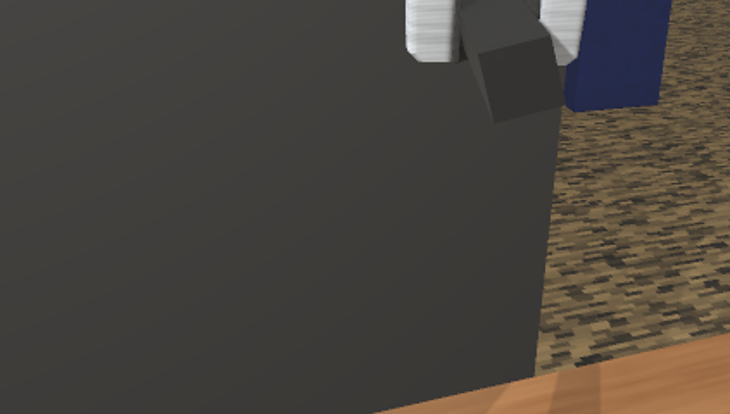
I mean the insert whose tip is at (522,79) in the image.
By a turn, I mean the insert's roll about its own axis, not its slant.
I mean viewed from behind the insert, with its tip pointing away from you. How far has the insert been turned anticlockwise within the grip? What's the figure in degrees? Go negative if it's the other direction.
-17

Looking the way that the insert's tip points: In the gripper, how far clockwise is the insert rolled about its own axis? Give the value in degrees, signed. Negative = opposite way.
17

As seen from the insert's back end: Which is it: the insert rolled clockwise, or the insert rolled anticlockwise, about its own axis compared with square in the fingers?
Clockwise

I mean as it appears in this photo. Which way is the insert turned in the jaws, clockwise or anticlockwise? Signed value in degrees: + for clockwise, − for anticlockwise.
-17
